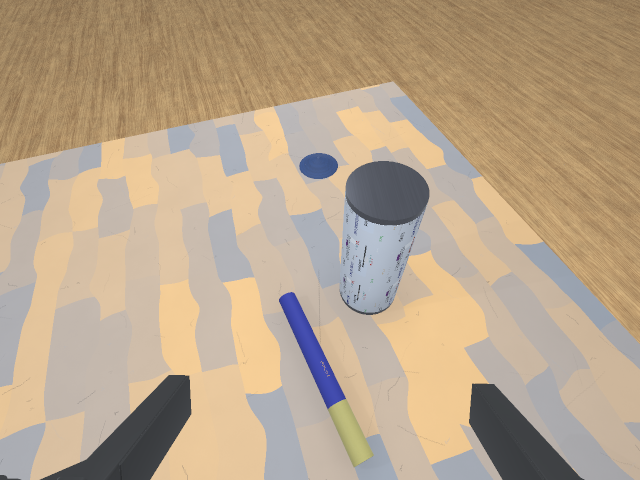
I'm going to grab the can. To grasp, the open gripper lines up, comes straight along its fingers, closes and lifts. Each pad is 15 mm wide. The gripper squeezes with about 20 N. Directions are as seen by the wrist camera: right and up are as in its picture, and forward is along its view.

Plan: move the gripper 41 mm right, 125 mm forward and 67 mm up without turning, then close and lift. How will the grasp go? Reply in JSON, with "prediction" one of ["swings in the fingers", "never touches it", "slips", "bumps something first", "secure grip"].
{"prediction": "secure grip"}
